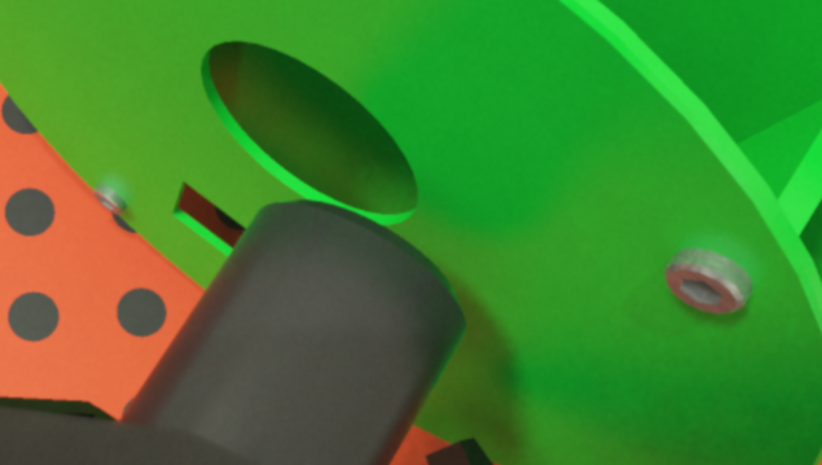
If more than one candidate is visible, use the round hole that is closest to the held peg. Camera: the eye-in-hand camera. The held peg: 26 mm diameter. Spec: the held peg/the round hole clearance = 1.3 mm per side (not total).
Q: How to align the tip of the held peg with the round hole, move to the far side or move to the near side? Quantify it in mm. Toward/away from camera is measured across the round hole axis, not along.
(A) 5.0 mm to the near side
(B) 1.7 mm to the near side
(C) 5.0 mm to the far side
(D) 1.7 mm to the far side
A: B
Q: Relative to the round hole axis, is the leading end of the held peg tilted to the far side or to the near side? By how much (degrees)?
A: Far side, 1.2°
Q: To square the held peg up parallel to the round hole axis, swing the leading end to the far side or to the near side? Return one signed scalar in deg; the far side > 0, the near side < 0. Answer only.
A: -1.2
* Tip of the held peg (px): (365, 263)
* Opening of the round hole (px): (305, 139)
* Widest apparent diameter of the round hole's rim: 262 px
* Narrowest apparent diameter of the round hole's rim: 110 px
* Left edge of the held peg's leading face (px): (281, 208)
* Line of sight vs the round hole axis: 65.7°
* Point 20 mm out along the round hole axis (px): (197, 279)
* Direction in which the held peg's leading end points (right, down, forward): [0.54, -0.81, 0.23]
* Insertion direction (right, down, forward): [0.59, -0.78, 0.20]
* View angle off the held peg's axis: 68.5°
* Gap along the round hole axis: 6.8 mm
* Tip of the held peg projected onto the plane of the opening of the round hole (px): (399, 216)
